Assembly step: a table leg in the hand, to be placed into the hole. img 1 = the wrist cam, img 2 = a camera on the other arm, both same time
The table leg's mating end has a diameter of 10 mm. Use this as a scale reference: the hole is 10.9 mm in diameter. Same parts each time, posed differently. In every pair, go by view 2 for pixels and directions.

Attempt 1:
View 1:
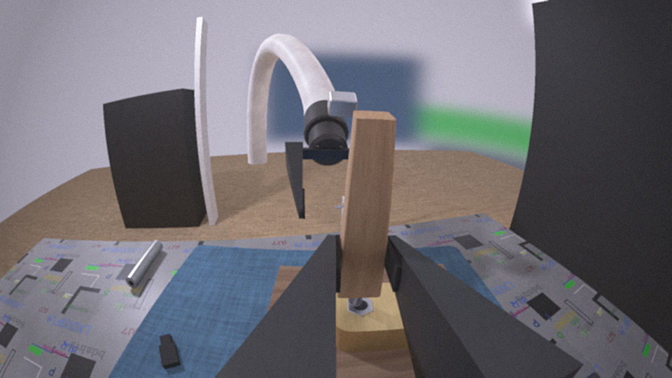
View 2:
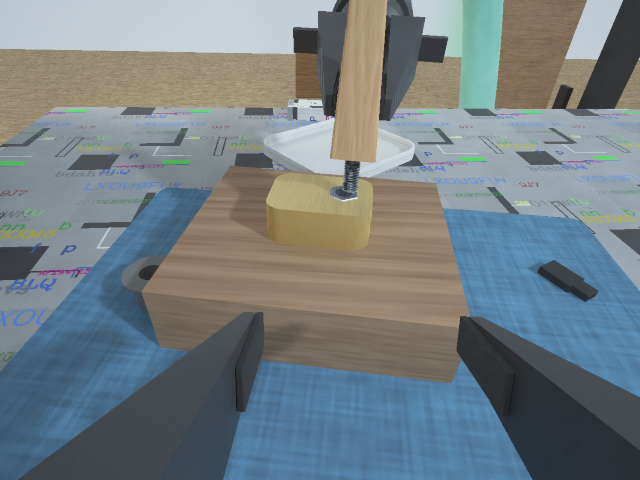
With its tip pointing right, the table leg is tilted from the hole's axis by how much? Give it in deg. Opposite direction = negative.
-1

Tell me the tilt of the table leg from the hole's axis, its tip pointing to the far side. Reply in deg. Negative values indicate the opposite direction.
-10

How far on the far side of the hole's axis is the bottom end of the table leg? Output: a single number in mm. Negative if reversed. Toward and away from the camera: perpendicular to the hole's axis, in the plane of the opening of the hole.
-1
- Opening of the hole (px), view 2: (343, 192)
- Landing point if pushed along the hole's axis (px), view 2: (349, 194)
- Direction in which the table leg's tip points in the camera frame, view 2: [-0.06, 0.89, 0.46]

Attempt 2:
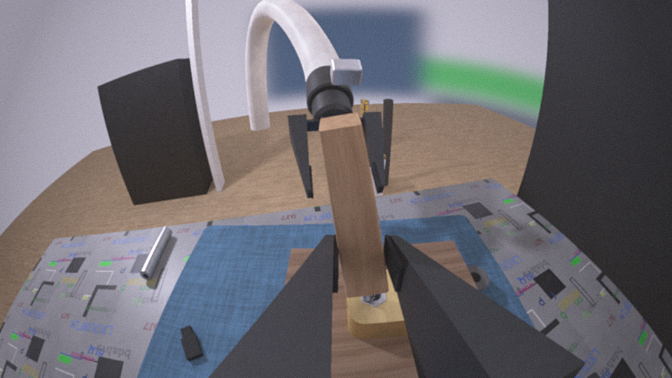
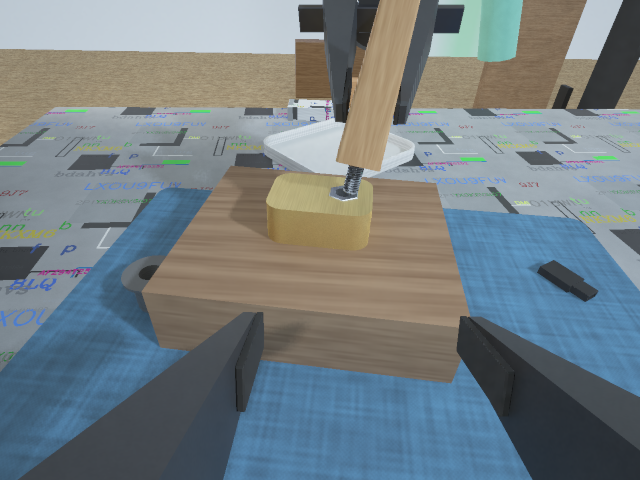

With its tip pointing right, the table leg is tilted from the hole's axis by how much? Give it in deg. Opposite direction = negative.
-9

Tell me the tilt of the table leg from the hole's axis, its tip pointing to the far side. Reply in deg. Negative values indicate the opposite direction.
-3

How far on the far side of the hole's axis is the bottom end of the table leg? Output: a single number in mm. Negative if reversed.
1
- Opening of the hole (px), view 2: (343, 192)
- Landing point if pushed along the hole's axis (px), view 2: (350, 192)
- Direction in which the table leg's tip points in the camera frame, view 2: [-0.19, 0.81, 0.56]

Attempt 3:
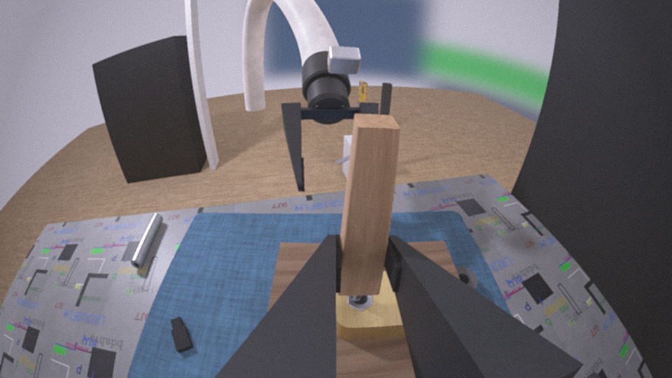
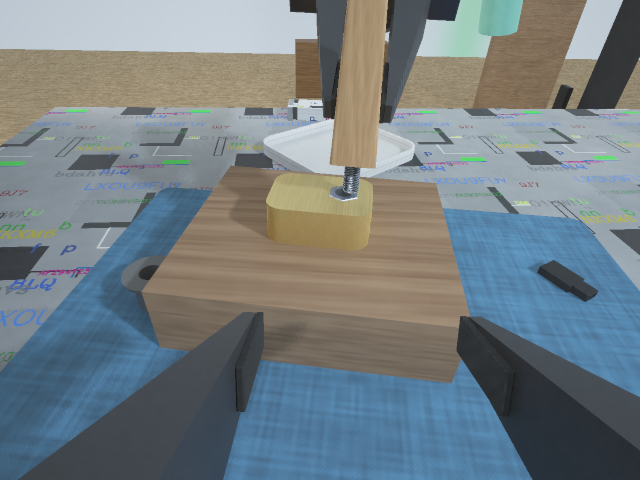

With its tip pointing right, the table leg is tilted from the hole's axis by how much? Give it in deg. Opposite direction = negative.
0

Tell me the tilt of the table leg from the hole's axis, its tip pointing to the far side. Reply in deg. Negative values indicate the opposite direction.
0

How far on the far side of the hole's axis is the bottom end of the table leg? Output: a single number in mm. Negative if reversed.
-1
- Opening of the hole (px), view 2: (343, 192)
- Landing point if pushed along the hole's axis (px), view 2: (350, 193)
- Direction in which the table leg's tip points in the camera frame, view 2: [-0.03, 0.80, 0.60]

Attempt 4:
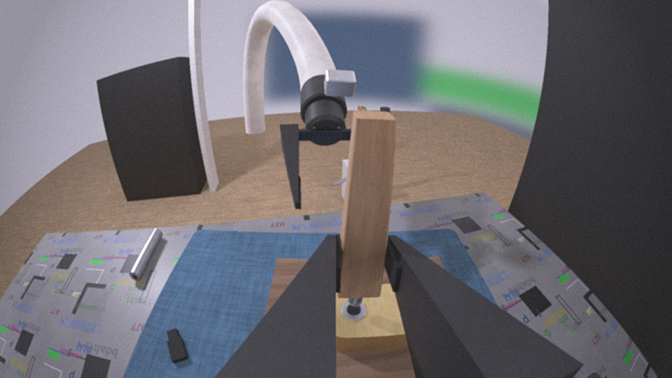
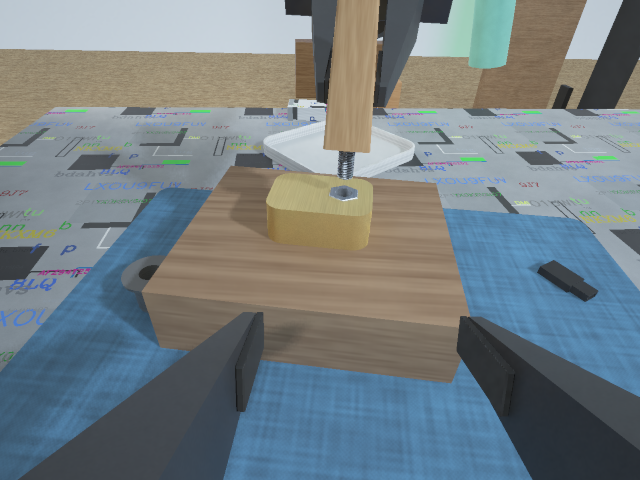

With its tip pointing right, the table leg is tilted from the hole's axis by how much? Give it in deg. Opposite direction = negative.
0

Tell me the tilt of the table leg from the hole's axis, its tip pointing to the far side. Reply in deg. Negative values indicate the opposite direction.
0

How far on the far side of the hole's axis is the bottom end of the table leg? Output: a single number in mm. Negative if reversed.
0
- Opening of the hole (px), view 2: (343, 192)
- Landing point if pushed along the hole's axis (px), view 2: (343, 192)
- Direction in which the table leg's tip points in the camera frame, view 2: [-0.03, 0.80, 0.60]

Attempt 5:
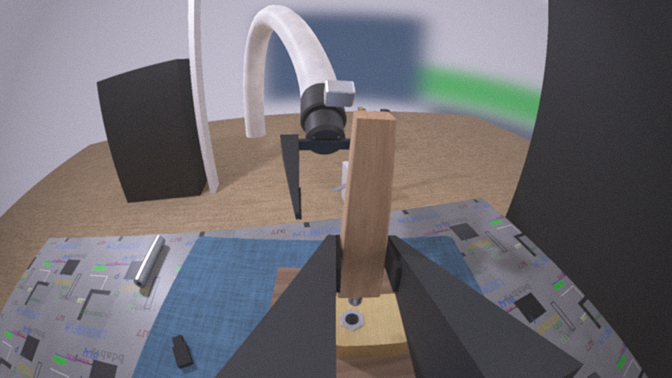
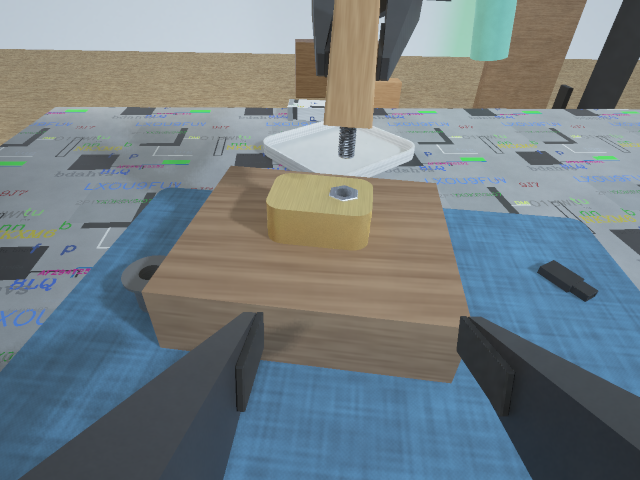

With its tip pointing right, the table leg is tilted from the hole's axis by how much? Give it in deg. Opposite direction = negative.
0

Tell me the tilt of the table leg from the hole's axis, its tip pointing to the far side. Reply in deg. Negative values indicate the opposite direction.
0

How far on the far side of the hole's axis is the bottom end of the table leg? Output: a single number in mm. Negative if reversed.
0
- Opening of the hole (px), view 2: (343, 192)
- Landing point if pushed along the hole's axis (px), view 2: (343, 192)
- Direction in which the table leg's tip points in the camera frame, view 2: [-0.03, 0.80, 0.60]
